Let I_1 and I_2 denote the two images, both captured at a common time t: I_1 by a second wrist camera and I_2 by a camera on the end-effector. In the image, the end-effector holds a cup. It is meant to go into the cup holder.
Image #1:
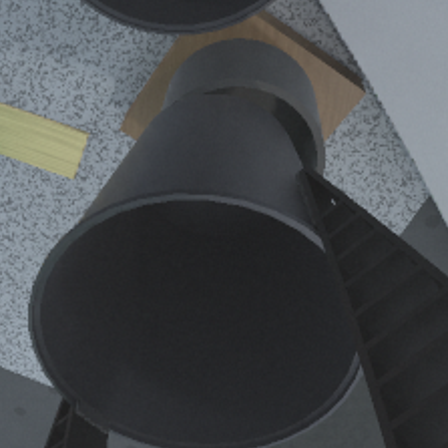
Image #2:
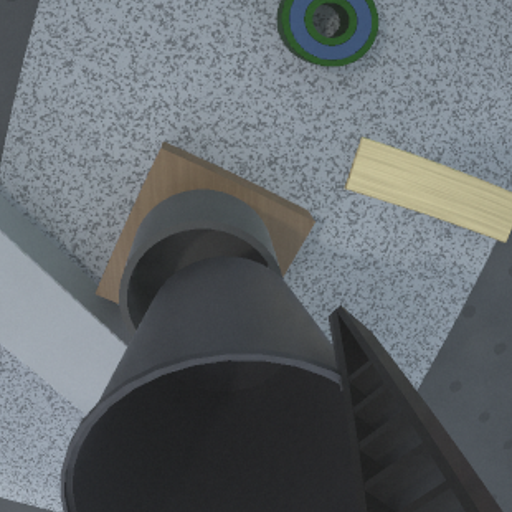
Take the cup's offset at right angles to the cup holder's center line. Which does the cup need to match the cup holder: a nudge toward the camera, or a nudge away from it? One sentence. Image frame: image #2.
It needs a nudge toward the camera.
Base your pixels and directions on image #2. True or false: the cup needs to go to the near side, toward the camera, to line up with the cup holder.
True
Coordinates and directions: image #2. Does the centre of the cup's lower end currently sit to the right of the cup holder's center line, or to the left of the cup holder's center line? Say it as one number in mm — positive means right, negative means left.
8
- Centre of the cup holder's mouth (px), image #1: (238, 159)
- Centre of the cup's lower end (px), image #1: (215, 168)
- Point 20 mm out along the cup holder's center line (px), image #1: (237, 188)
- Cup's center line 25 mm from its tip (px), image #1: (211, 208)
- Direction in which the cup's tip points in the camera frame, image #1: [0.07, -0.62, 0.78]
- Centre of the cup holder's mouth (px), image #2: (202, 300)
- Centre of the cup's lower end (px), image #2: (224, 328)
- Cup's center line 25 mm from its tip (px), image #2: (227, 366)
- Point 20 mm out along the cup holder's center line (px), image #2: (202, 326)
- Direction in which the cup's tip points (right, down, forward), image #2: [-0.03, -0.54, 0.84]
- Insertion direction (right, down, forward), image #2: [-0.03, -0.54, 0.84]
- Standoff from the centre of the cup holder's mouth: 15 mm
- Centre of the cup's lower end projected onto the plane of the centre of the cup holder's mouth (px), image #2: (223, 309)
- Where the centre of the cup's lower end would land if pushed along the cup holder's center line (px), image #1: (217, 148)
